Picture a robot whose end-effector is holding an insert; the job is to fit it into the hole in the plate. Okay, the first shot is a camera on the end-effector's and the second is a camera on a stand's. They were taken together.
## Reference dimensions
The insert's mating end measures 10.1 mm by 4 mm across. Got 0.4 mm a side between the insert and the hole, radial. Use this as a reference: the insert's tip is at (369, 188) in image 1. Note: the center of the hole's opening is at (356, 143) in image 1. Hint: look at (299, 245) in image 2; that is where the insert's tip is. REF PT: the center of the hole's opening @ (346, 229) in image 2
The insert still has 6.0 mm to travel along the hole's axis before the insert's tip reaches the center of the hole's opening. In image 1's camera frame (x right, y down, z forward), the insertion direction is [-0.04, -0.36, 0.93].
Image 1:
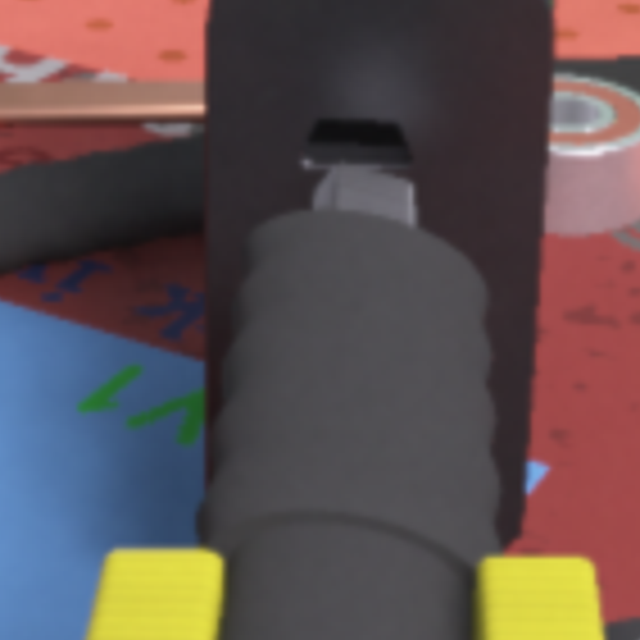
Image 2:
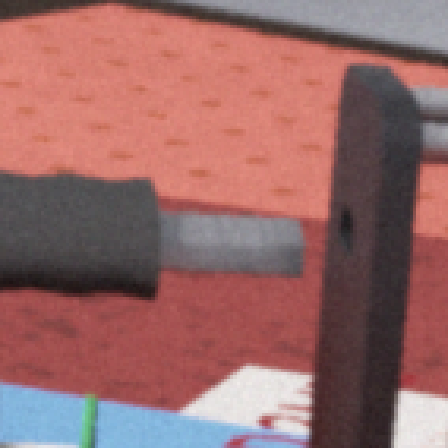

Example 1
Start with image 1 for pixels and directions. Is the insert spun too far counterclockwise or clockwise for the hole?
Clockwise

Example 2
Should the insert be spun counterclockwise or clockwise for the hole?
Counterclockwise

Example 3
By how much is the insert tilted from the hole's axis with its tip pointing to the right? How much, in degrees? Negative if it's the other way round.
-1

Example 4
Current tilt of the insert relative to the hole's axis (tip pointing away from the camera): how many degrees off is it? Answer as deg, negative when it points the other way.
1

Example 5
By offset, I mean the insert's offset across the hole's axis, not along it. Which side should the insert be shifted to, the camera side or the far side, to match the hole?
The camera side, 1.9 mm.
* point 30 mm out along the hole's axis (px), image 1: (343, 291)
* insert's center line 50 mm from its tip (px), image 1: (355, 478)
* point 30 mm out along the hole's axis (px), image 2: (109, 219)
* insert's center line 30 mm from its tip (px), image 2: (62, 233)
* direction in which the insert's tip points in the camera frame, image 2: [0.99, 0.04, 0.11]
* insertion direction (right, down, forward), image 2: [0.99, 0.03, 0.10]
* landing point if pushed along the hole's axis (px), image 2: (346, 247)
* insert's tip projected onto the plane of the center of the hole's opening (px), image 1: (371, 162)

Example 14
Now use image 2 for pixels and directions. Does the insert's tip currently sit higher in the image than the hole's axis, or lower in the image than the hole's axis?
lower

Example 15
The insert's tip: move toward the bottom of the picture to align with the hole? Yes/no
no

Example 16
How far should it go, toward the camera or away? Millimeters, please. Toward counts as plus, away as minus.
-1.0 mm

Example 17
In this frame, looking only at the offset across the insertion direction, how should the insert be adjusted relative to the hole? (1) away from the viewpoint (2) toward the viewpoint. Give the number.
1
